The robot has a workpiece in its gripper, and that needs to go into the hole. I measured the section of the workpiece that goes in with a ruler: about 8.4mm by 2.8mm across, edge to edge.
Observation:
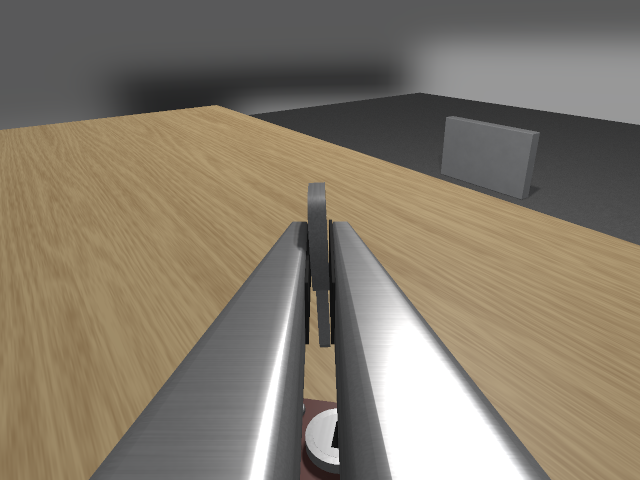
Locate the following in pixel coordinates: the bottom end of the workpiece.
(325, 344)

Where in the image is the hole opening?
(339, 434)

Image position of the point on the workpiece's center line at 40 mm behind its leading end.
(316, 196)

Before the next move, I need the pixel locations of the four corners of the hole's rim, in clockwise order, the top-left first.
(336, 421), (348, 422), (343, 449), (330, 447)

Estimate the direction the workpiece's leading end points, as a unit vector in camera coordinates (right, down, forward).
[0.05, 0.91, 0.40]

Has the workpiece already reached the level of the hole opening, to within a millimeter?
No

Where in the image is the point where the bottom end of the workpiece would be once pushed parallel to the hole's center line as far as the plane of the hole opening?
(326, 417)

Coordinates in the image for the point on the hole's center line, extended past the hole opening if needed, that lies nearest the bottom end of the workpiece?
(339, 359)

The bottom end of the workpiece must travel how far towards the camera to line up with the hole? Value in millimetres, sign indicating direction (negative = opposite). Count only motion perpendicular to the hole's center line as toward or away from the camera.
6.0

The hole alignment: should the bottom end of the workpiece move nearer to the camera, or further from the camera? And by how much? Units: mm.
Nearer, 6.0 mm

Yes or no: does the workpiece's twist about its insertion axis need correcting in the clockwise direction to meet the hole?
Yes

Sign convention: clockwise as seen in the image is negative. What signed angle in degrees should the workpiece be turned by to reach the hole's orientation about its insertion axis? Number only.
-11

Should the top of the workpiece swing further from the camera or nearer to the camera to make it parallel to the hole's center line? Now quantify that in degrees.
Nearer, 2 deg

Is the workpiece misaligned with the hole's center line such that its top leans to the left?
Yes

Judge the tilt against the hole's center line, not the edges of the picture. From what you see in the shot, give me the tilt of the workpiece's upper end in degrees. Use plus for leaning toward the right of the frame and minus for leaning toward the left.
-2°

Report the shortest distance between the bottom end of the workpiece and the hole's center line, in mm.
7.0 mm
